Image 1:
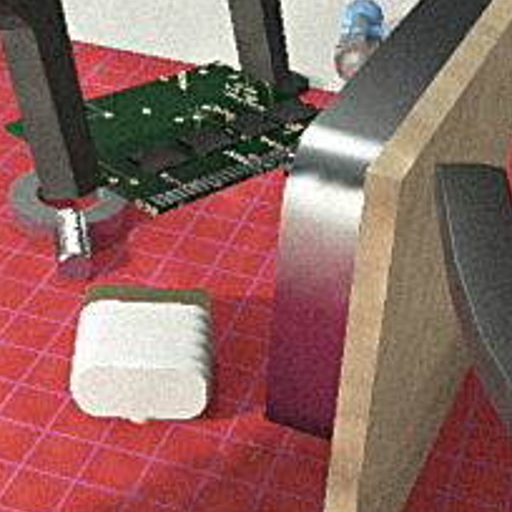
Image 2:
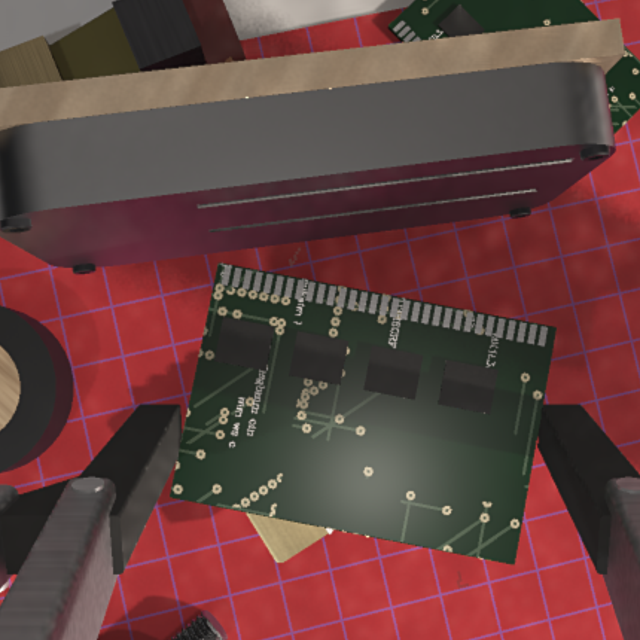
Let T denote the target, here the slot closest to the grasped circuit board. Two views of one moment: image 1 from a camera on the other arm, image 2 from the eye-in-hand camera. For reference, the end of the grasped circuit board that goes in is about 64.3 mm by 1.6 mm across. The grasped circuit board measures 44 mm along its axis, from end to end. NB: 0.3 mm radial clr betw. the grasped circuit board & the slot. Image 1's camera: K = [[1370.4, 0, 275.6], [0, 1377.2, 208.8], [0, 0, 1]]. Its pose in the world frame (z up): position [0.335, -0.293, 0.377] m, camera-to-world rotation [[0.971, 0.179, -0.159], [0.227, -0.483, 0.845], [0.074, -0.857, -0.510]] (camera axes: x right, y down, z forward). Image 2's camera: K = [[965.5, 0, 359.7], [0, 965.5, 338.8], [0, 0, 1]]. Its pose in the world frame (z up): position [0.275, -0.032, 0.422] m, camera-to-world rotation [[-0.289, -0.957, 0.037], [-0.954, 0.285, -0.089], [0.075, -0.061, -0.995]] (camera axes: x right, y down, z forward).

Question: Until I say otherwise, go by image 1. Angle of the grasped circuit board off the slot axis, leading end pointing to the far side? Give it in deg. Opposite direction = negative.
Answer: -16
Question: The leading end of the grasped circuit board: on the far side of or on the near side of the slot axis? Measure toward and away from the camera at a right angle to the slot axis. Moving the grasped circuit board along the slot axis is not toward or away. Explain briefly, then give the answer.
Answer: Image 1: leading end at (269, 169), slot at (345, 225)
Image 2: leading end at (386, 295), slot at (375, 210)
Let g be the gap along the axis, d the offset away from image 1's camera, and s the offset downward in image 1
s ≈ -6.9 mm
In image 1 it looks 17.7 mm out along the axis: 0.97 g - 0.24 d = 17.7
In image 2 it looks -0.2 mm across the axis (right is positive): -0.91 d + 0.42 s = -0.2
Solving: g = 17.5 mm, d = -3.0 mm
Answer: Near side
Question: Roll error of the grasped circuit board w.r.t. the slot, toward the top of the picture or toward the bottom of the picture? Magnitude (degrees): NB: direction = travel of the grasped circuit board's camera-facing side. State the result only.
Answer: Up, 5°
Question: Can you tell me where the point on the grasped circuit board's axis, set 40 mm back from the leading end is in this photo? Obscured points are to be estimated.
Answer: (132, 99)
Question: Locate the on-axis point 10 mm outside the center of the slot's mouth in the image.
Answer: (299, 212)
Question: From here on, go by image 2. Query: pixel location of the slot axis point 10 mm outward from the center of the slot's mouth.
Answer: (383, 260)
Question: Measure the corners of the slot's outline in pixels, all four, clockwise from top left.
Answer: (213, 229), (535, 188), (532, 191), (214, 231)
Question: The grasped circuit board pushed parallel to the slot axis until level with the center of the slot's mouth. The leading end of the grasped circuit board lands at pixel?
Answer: (373, 203)
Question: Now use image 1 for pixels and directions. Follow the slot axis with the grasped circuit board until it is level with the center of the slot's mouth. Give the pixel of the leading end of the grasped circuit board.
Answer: (351, 190)
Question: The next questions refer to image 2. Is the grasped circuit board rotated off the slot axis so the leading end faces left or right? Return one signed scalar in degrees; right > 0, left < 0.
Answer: 19
